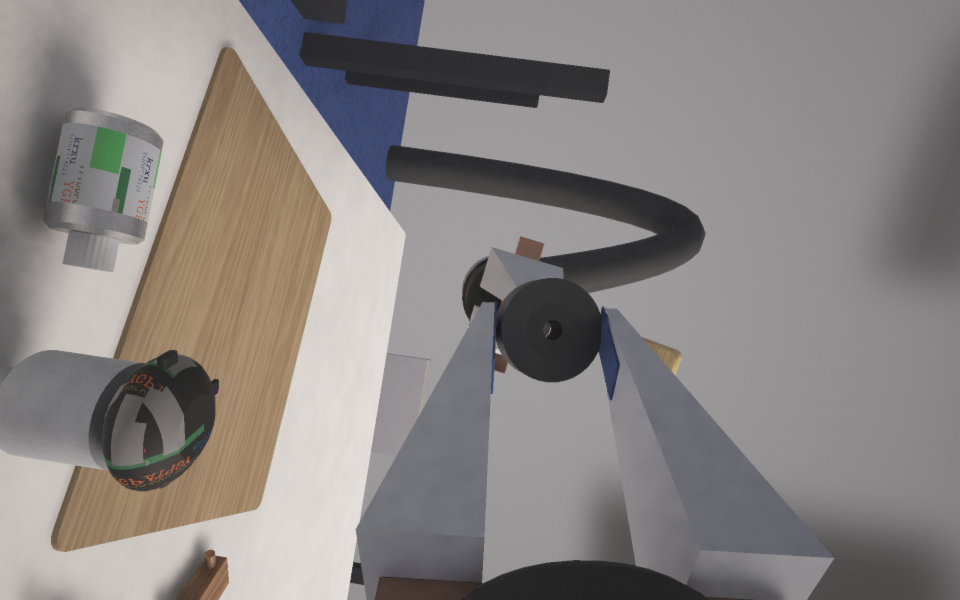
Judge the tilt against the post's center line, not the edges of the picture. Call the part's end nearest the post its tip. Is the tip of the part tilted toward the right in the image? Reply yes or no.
no

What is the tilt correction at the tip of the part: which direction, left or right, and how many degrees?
Right, 4°
